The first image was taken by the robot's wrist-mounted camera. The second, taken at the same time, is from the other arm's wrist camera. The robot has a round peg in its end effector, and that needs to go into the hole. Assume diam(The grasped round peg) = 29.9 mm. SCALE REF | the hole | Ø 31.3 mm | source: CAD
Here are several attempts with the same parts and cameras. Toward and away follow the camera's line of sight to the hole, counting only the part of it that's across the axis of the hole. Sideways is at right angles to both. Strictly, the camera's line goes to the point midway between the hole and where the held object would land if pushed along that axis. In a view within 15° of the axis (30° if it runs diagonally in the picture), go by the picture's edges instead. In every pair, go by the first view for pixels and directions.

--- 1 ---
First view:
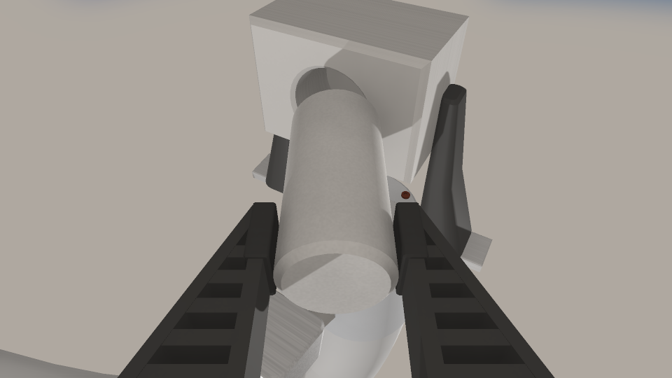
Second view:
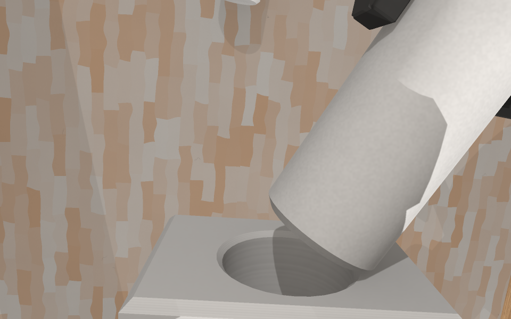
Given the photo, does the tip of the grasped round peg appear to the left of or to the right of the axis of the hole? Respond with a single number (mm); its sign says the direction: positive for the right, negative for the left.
4.8
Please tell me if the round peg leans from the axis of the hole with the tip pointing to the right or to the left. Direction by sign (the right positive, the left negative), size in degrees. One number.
-24
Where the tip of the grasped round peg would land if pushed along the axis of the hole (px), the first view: (345, 114)
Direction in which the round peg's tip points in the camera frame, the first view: [0.00, -0.71, 0.71]

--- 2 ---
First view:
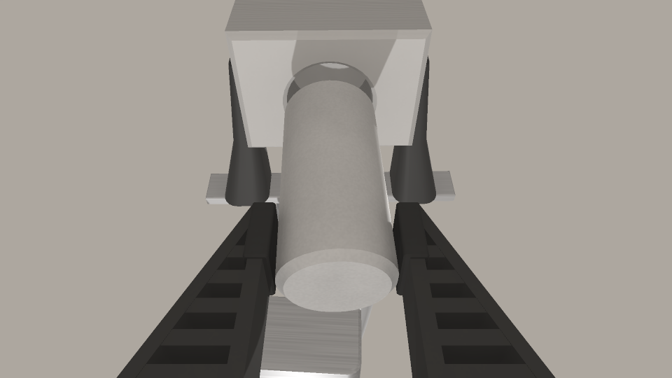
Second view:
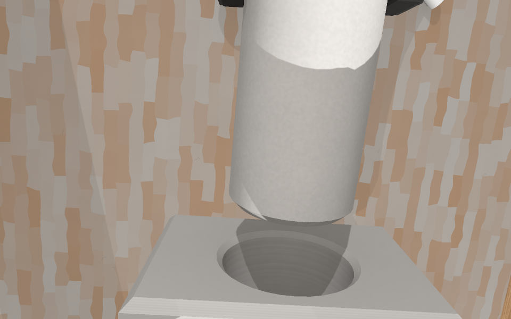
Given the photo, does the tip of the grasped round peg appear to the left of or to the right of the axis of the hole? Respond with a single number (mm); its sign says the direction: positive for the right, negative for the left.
-0.2
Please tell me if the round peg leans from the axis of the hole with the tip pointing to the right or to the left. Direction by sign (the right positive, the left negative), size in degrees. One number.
-1
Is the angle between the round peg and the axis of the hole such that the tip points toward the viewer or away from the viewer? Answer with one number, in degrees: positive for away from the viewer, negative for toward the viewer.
-3
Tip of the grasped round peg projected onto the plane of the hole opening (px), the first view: (329, 93)
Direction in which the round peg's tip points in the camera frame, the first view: [-0.04, -0.77, 0.64]

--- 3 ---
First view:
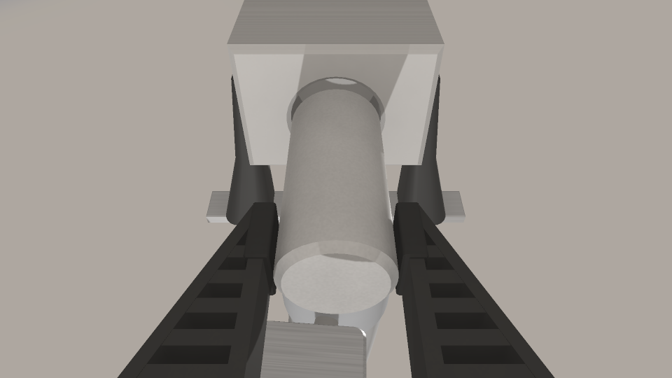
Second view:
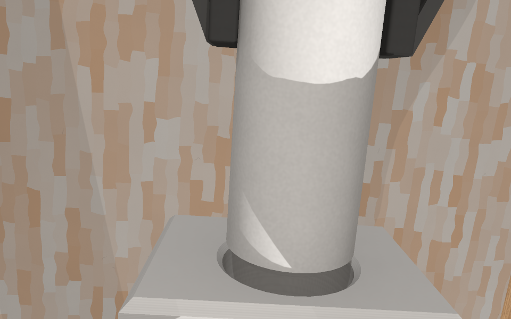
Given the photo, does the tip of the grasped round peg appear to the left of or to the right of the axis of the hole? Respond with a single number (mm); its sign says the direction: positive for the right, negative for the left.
0.0
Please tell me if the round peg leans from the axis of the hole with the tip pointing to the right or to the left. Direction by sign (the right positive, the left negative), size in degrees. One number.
0
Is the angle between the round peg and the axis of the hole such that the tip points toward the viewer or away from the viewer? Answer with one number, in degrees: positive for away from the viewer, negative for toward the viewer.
0
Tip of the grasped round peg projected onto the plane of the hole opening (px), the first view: (335, 120)
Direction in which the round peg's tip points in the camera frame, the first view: [0.00, -0.71, 0.71]

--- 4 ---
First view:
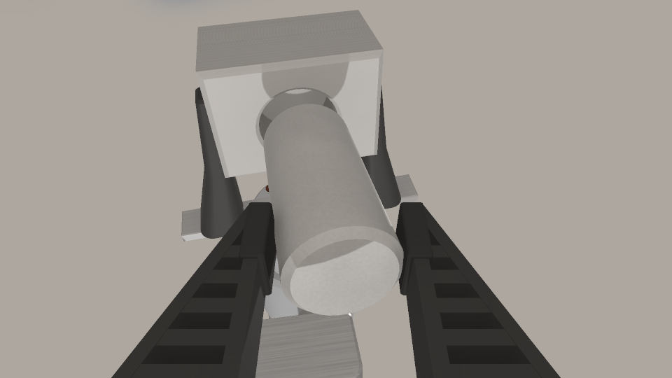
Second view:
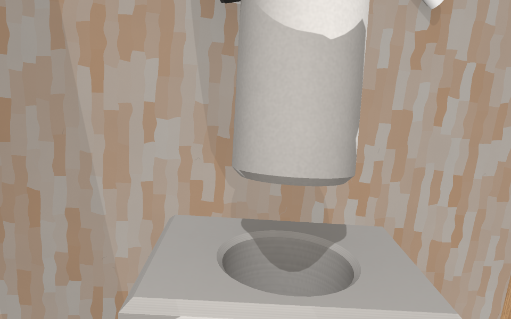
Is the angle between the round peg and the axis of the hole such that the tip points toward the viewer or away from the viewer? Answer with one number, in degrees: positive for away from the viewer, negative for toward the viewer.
7
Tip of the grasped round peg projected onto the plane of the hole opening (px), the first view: (298, 111)
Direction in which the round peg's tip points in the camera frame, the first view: [-0.20, -0.59, 0.78]

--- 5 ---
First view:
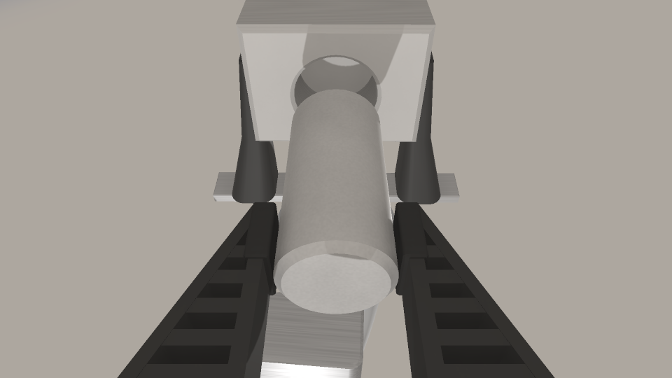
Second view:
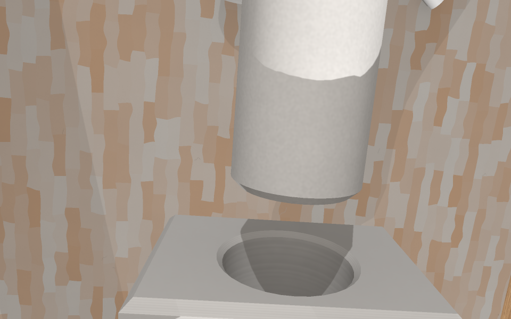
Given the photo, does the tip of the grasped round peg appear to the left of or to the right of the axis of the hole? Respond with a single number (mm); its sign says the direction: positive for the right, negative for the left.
0.2
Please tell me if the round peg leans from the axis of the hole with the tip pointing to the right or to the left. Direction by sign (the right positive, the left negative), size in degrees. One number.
0
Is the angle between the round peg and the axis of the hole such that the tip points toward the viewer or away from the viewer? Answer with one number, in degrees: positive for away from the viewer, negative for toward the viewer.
0
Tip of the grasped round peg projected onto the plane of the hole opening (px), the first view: (336, 96)
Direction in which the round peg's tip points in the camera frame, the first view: [0.00, -0.71, 0.71]
